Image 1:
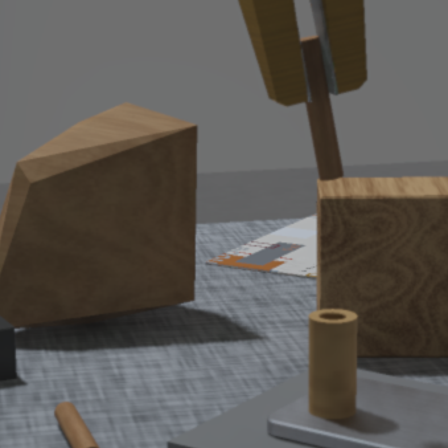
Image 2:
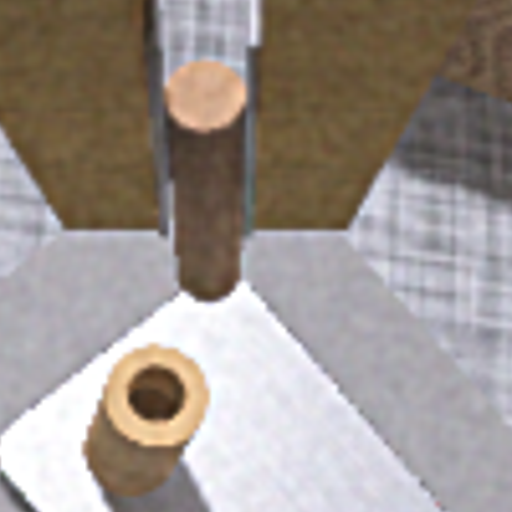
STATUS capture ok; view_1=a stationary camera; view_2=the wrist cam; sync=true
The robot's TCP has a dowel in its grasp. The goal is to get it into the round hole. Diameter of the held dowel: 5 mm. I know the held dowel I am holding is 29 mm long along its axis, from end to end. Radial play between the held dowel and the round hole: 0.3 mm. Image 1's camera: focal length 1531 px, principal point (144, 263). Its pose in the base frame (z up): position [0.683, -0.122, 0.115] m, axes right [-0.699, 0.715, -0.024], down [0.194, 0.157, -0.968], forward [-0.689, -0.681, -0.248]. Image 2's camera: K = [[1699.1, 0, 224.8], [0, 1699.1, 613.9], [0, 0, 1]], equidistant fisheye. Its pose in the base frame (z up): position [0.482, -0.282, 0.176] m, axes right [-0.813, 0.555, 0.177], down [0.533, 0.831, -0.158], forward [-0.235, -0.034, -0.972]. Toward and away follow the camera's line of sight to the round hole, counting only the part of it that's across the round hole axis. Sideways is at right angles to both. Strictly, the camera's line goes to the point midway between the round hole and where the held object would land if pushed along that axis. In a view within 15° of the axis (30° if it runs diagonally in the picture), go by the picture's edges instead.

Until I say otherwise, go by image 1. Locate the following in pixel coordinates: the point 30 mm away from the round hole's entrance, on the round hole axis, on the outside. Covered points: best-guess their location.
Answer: (333, 173)

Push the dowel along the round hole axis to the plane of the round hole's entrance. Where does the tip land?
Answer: (330, 314)

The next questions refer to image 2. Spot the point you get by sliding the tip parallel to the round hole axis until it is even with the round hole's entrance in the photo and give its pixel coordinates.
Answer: (157, 381)

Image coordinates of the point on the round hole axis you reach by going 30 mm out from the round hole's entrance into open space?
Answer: (211, 284)

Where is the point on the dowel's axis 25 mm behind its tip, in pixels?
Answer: (205, 122)

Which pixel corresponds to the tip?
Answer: (209, 274)

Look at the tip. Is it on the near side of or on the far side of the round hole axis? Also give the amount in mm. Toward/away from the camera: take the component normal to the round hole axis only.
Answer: Far side, 1.2 mm

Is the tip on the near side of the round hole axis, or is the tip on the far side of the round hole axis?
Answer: Far side

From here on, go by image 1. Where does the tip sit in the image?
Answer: (331, 177)

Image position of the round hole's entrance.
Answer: (332, 315)

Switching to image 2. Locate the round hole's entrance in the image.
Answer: (157, 394)
